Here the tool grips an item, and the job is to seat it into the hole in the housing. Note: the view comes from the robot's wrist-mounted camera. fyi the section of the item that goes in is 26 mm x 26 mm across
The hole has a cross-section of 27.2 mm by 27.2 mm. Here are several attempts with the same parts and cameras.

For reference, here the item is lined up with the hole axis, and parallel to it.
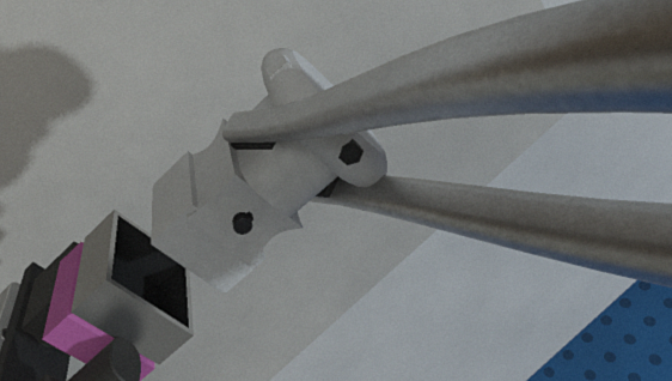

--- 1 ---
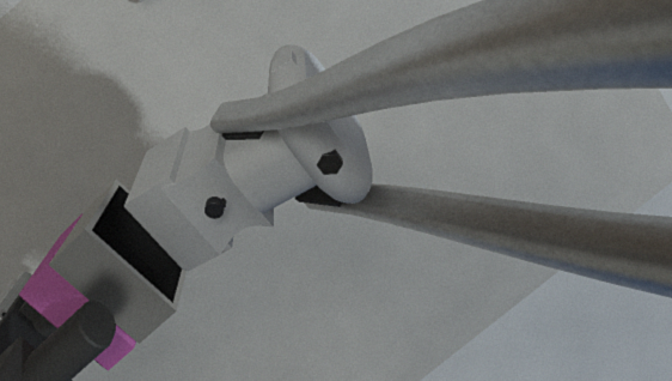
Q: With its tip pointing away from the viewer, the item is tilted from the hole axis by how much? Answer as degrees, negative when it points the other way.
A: 5
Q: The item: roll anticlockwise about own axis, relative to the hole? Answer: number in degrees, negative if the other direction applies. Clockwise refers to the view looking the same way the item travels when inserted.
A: 7
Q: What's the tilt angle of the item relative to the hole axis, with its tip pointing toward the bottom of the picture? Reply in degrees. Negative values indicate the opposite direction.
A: -12
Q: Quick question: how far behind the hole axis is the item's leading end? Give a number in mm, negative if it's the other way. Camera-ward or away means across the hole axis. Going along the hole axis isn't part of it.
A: 10.4
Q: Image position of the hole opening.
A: (144, 239)
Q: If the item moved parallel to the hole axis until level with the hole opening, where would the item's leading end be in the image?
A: (151, 221)

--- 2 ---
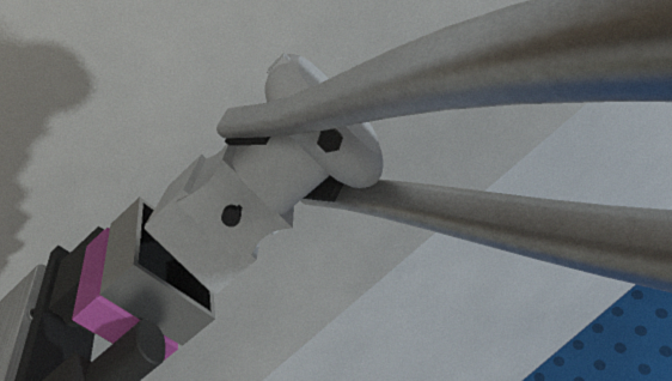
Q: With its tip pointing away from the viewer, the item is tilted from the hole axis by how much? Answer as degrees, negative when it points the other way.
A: 0
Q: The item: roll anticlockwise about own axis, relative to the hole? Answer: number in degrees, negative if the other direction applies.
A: -17
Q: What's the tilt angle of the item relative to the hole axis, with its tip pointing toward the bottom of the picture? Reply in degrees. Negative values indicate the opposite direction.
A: 1
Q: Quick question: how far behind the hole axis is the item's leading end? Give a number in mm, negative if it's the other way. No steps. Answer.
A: -6.6
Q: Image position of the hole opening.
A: (175, 254)
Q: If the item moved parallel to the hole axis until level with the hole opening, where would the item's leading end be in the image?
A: (164, 259)

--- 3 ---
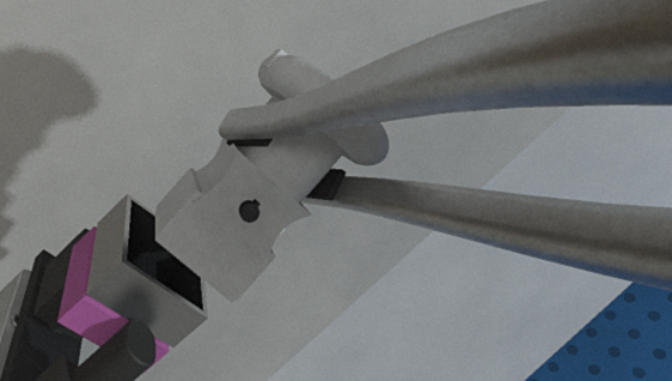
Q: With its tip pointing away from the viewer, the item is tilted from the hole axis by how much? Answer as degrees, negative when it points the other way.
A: -13
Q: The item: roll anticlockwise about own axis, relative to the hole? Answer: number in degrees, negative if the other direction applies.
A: -13
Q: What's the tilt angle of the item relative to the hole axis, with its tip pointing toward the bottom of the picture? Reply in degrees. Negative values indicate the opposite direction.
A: 6
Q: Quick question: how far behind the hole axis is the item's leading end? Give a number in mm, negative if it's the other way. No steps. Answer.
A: -8.6
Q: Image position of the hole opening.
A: (165, 252)
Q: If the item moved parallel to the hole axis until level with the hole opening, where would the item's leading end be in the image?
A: (165, 276)

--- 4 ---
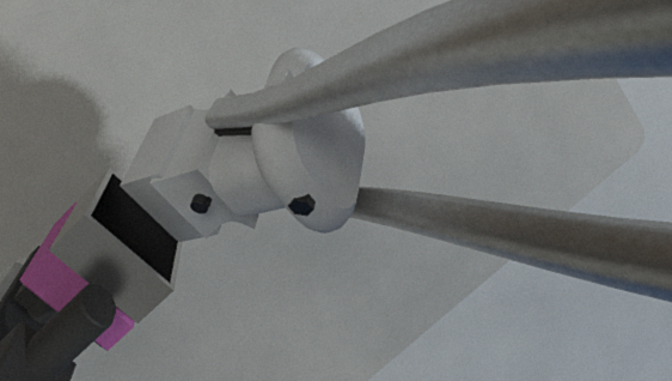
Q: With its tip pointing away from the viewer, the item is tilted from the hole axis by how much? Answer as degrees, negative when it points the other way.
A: 25
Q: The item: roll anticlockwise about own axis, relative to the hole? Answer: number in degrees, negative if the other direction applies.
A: 11
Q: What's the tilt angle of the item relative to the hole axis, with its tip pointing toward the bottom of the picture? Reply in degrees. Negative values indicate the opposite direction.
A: -20
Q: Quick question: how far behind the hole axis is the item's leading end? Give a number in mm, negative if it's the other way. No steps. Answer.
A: 13.1
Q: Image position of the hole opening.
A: (139, 224)
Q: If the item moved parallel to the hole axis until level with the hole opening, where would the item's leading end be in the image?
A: (143, 199)

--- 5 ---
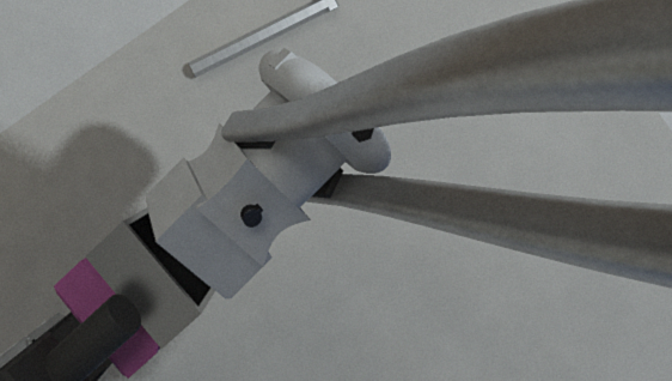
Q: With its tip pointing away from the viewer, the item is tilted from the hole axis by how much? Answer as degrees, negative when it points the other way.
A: -6
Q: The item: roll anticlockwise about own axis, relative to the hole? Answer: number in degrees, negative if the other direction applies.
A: 27
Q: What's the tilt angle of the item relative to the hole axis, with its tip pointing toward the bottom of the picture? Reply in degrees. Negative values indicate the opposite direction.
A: 3
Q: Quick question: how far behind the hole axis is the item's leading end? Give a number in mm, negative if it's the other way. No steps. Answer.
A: -6.2
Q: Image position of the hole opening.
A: (176, 252)
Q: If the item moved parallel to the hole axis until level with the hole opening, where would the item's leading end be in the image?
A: (171, 258)
